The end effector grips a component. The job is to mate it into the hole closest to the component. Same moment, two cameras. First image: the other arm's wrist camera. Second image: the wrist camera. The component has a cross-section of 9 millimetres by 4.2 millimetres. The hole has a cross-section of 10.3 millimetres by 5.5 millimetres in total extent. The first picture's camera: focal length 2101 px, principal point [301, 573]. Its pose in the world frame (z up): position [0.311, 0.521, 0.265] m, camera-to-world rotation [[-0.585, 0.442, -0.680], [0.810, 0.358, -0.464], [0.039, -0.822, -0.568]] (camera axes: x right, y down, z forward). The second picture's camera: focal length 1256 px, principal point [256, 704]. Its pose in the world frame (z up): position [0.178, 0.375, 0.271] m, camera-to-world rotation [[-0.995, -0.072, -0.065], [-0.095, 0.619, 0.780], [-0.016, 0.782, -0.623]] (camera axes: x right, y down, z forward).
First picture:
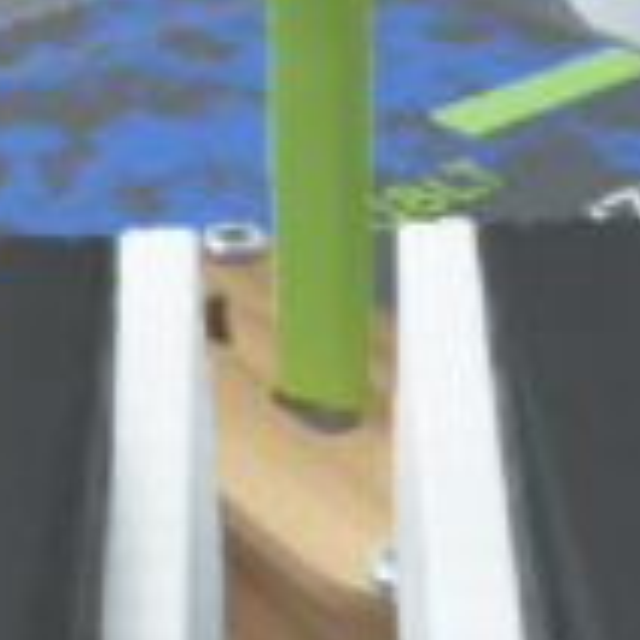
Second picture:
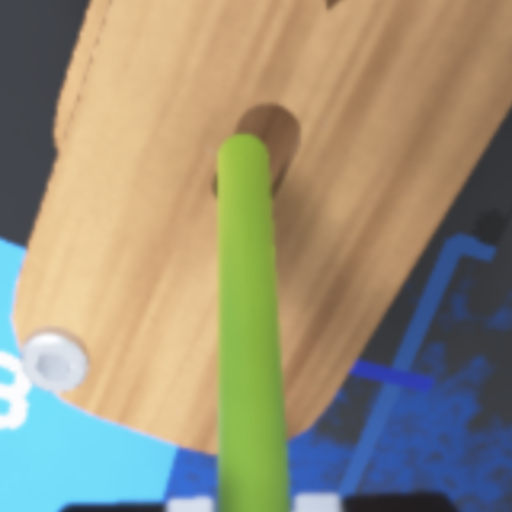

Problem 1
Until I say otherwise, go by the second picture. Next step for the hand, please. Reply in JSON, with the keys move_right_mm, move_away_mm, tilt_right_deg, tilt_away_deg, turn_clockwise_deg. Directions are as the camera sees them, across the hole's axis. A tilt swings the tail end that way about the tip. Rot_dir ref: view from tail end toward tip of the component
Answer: {"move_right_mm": 1.0, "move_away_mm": -1.1, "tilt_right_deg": -2, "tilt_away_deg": 5, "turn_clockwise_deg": 25}
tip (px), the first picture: [321, 397]
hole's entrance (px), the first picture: [316, 406]
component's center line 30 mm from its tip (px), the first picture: [319, 64]
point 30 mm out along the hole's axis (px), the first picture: [331, 89]
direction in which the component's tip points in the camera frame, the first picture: [0.01, 0.86, 0.51]
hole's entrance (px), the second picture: [256, 161]
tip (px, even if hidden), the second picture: [243, 185]
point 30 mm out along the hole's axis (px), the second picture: [249, 385]
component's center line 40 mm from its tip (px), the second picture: [253, 475]
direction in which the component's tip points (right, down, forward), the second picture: [-0.02, -0.73, 0.68]
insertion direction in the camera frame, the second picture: [0.02, -0.78, 0.62]
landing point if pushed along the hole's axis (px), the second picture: [244, 174]
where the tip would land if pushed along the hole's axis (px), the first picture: [321, 415]
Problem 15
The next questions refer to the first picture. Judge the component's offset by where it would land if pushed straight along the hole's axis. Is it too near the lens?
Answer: Yes
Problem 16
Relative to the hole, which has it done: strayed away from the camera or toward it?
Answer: toward
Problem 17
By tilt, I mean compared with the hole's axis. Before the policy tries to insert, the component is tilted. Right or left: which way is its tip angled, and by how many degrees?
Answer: Right, 3 degrees
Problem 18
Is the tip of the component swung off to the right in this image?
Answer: Yes.
